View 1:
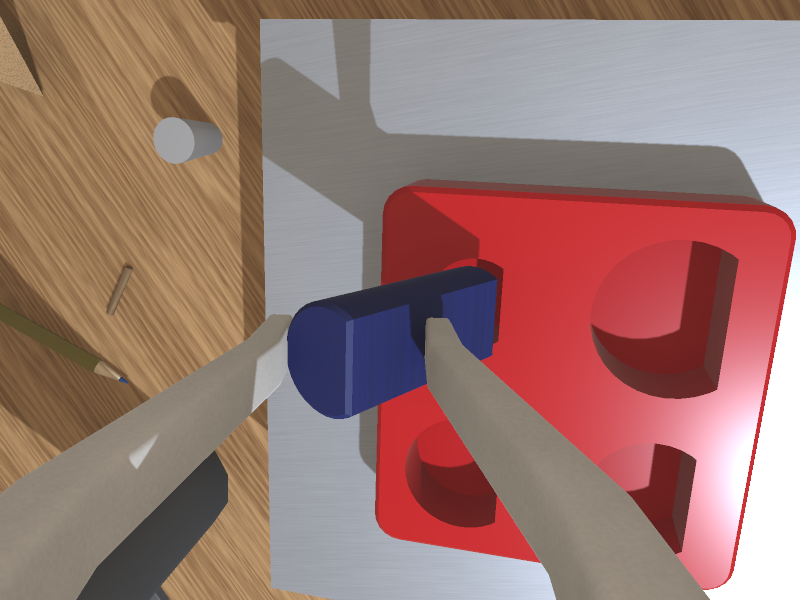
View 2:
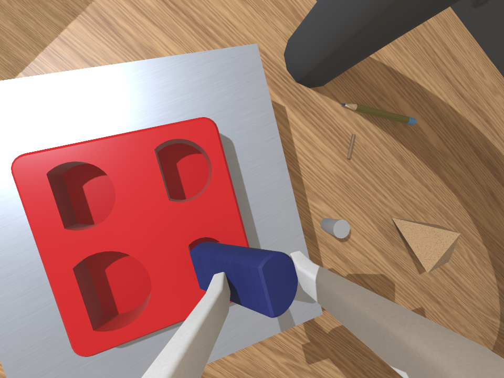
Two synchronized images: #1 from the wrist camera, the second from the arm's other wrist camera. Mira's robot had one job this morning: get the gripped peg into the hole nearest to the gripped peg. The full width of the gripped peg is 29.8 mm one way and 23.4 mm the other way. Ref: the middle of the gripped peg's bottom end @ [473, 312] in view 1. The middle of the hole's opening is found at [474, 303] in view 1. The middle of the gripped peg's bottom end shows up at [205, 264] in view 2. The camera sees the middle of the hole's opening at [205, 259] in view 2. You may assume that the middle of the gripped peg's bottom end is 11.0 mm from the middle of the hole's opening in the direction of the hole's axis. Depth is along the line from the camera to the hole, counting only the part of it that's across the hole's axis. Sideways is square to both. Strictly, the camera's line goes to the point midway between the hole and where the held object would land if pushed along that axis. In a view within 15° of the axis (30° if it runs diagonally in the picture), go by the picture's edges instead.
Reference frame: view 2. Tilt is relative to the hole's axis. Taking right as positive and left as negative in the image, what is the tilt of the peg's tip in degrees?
-26.3°

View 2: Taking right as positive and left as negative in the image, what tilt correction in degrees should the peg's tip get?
26.3°

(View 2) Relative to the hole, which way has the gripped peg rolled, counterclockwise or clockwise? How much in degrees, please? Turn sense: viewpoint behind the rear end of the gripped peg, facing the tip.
counterclockwise, 0.6°

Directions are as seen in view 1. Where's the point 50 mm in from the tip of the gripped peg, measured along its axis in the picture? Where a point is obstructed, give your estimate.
[368, 346]

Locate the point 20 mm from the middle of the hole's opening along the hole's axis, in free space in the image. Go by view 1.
[466, 320]

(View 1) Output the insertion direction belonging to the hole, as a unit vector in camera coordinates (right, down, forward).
[0.23, -0.25, 0.94]

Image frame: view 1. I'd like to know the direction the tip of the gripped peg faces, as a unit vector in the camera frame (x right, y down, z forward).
[0.64, -0.17, 0.75]

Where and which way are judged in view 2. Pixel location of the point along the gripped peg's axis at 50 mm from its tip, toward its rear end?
[255, 278]

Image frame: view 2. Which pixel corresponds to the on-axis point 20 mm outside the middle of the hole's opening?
[208, 268]

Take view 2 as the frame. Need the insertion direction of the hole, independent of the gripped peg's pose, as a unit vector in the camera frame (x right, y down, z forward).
[-0.26, -0.03, 0.97]

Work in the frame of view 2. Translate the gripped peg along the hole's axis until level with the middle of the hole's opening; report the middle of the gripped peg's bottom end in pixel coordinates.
[203, 259]

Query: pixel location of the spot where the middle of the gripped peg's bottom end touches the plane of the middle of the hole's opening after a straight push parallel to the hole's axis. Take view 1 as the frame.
[477, 303]

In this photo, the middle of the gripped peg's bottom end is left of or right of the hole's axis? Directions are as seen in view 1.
right

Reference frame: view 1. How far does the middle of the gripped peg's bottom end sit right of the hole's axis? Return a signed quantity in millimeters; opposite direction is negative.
1
